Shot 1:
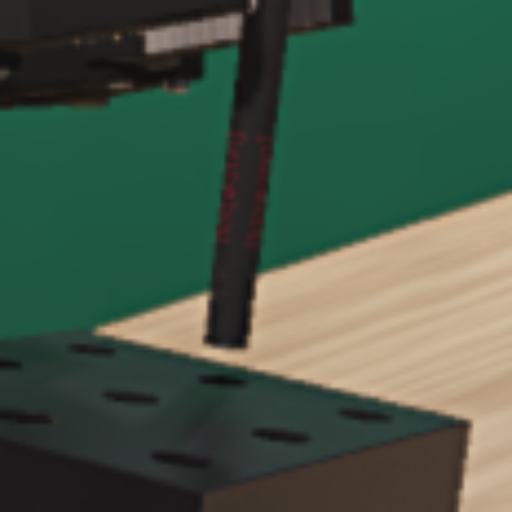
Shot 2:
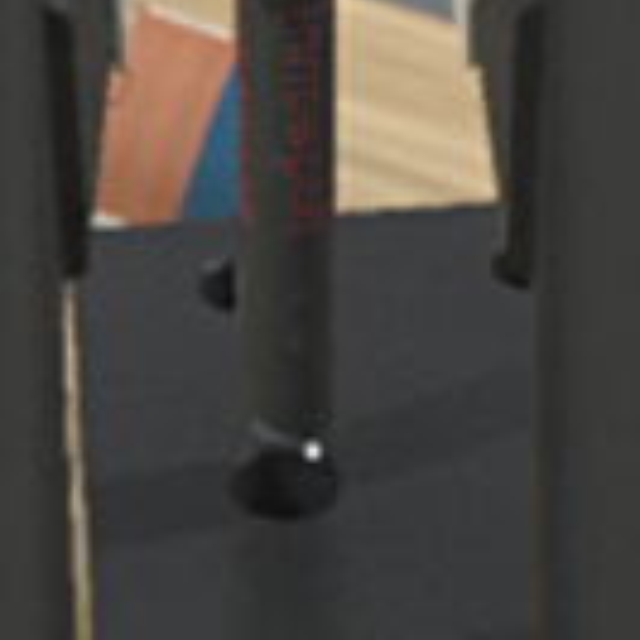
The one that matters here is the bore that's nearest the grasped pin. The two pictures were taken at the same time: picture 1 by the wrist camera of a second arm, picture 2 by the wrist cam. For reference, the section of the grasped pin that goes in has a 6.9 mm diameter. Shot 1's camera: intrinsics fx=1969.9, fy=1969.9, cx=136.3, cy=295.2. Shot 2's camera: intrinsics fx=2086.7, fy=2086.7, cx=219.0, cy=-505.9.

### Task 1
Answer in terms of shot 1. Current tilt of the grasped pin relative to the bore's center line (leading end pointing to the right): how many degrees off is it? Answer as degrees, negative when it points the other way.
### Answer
0
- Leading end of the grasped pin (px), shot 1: (225, 346)
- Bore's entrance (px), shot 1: (221, 380)
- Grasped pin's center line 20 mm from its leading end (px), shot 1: (242, 214)
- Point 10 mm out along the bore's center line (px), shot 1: (229, 315)
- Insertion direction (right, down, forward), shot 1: [-0.12, 0.98, 0.15]
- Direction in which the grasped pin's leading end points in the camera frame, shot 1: [-0.11, 0.98, 0.15]
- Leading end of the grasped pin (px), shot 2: (286, 412)
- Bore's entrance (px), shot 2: (285, 480)
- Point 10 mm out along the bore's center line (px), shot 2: (285, 353)
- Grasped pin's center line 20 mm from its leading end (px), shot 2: (285, 151)
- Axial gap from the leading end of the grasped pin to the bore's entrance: 5.3 mm
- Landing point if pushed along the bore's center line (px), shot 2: (286, 480)
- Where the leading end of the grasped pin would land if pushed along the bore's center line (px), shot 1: (221, 380)
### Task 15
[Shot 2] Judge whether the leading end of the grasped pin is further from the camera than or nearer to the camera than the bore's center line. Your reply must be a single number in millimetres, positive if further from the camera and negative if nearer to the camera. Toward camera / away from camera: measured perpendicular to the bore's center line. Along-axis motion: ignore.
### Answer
0.0
